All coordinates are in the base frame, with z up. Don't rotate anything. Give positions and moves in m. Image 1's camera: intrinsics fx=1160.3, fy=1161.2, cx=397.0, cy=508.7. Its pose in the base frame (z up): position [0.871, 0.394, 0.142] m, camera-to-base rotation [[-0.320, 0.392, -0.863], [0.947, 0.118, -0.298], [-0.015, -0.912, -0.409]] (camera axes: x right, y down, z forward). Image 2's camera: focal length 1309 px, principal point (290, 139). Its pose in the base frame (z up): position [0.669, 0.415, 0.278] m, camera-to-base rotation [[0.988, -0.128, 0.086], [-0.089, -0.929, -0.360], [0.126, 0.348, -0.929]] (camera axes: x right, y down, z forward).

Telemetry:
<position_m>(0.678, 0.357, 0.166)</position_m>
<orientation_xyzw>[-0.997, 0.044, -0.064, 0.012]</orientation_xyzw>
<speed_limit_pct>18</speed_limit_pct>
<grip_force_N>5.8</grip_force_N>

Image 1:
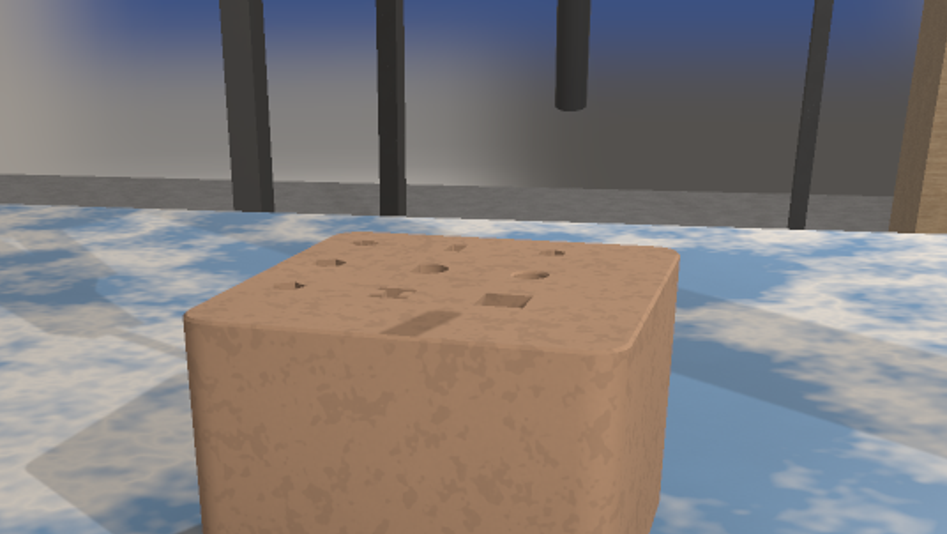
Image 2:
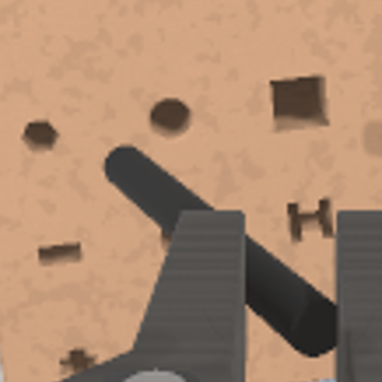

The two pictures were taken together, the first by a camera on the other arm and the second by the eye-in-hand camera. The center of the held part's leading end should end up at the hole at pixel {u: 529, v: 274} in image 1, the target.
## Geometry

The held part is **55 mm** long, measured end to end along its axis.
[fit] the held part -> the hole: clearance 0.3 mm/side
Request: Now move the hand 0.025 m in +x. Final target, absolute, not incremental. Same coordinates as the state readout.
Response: (0.703, 0.357, 0.166)

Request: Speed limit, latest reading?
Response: 18%
